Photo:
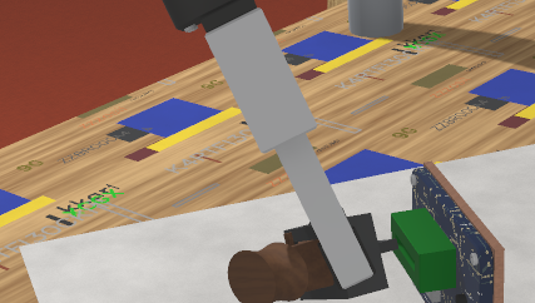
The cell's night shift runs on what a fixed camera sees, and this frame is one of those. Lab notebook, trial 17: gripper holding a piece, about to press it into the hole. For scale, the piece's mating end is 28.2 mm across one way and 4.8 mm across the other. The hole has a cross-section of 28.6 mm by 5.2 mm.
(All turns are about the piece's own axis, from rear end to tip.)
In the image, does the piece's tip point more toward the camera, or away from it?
away
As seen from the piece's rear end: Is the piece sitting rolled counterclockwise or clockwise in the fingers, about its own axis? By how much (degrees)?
7° counterclockwise
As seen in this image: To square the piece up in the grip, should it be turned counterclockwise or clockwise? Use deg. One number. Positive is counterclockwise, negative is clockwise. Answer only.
-7
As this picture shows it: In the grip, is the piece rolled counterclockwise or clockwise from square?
counterclockwise
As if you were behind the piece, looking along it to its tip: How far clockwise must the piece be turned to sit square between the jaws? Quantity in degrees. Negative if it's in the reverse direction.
+7
